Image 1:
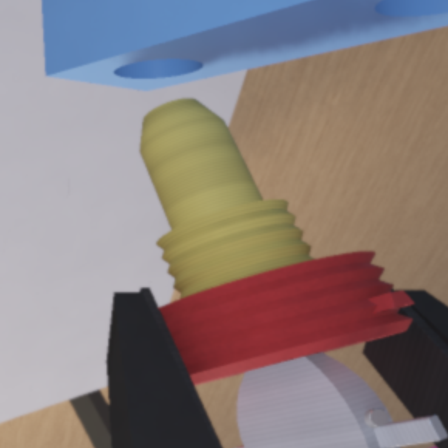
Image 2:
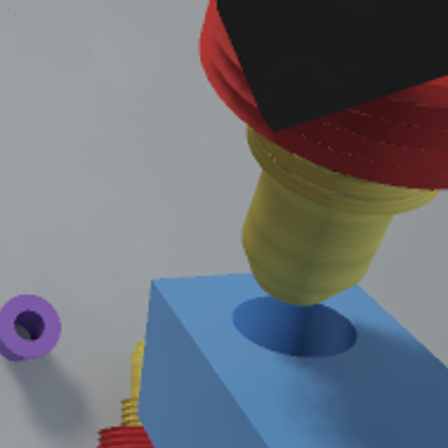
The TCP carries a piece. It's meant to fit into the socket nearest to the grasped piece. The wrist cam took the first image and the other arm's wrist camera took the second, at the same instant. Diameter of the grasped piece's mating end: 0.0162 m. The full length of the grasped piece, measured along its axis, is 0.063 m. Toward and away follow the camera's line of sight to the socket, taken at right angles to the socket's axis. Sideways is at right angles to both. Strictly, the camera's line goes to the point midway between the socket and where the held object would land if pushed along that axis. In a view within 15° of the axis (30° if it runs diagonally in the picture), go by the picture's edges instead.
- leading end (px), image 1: [170, 111]
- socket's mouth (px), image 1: [157, 69]
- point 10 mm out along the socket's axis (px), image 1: [162, 121]
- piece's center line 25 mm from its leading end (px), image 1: [228, 240]
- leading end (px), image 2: [292, 274]
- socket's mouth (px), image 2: [293, 325]
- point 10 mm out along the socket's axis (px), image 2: [305, 259]
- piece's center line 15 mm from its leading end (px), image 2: [326, 192]
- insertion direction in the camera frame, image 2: [-0.01, 0.90, 0.43]
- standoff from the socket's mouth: 8 mm
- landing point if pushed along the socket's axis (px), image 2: [283, 328]
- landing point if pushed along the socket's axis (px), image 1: [165, 70]
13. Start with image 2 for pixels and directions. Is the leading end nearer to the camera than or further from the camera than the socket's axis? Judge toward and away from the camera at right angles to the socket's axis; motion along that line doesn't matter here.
nearer
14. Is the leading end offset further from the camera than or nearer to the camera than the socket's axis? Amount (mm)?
1 mm nearer
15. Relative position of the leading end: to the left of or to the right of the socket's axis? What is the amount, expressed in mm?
1 mm left
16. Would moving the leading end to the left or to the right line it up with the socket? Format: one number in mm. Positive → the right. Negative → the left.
1
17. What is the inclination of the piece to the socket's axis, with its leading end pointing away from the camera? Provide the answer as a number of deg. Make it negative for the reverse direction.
18
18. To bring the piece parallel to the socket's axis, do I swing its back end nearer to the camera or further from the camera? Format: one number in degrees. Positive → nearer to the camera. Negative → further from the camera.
-18
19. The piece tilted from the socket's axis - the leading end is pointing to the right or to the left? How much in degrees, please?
9 degrees left
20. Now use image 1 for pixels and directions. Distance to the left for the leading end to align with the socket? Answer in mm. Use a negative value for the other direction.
1
